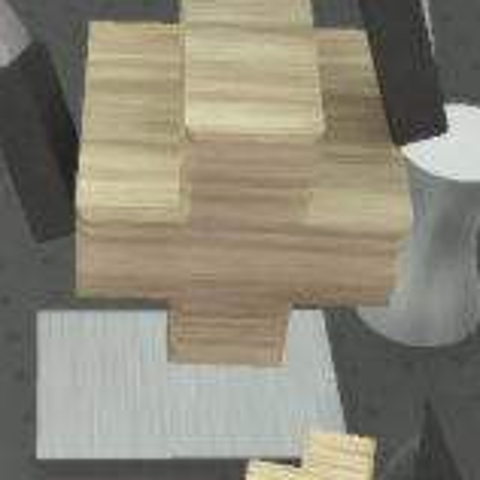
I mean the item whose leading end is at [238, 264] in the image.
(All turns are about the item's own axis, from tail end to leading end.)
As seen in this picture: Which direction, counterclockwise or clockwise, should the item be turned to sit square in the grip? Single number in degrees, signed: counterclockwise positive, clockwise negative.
22

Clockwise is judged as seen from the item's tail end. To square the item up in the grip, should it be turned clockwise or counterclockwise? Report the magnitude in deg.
Clockwise, 22°
